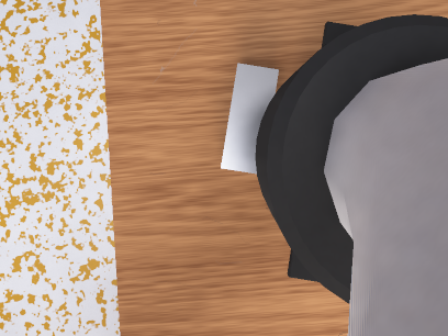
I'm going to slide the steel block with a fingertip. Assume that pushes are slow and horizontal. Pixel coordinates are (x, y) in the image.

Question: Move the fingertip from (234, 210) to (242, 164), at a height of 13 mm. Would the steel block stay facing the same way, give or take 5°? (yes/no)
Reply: yes
